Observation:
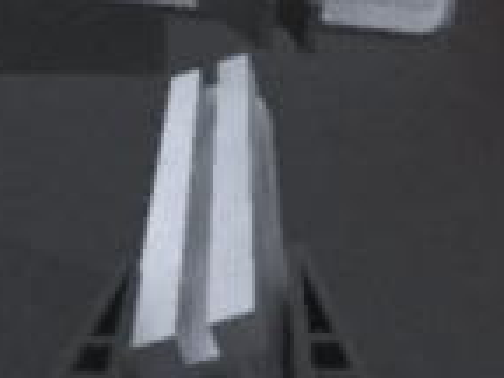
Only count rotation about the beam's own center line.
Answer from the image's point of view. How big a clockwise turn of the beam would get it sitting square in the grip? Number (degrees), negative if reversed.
19

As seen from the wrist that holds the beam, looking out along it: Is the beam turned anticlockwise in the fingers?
Yes

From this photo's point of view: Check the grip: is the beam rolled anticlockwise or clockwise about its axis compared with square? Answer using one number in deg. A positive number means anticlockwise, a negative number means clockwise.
19

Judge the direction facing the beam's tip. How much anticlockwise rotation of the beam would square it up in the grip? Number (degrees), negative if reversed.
19
